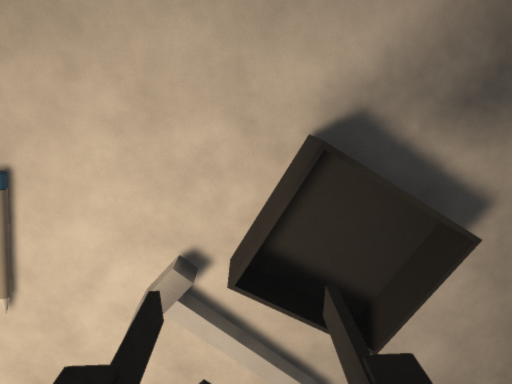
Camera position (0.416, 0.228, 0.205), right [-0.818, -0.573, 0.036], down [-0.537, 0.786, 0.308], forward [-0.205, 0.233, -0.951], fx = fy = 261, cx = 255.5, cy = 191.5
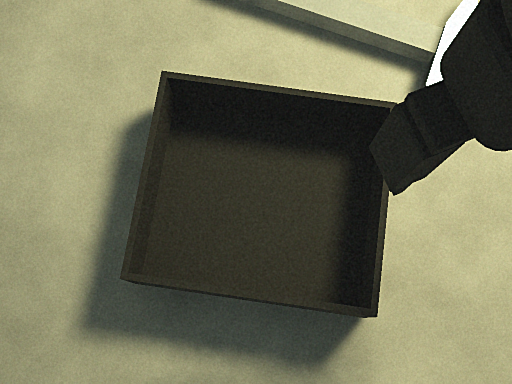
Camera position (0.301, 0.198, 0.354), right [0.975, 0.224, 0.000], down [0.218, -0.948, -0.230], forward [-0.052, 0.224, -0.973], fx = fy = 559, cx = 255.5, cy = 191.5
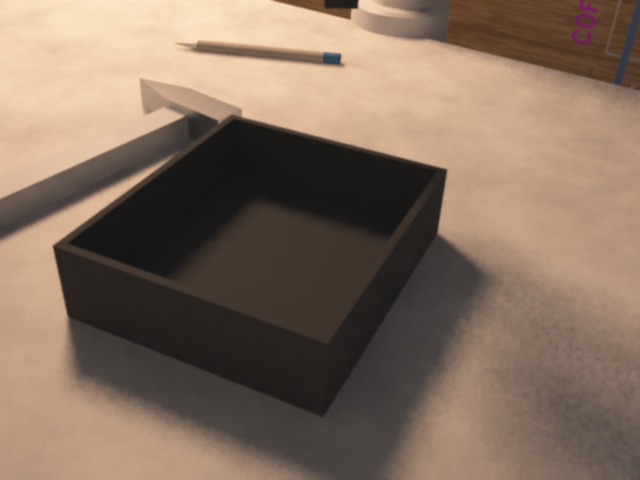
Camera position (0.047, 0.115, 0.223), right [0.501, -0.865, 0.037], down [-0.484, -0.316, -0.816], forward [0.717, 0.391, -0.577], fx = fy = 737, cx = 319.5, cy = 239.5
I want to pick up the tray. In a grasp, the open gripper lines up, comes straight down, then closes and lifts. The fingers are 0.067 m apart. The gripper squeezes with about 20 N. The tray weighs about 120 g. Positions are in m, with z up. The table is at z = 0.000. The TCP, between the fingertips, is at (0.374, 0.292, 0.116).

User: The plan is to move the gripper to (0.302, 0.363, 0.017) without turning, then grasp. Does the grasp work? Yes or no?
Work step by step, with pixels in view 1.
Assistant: Open fingertips: (228, 315) and (303, 313)
Their height above the table: 0.017 m
Way in: a finger hits the tray at (314, 327).
Answer: No
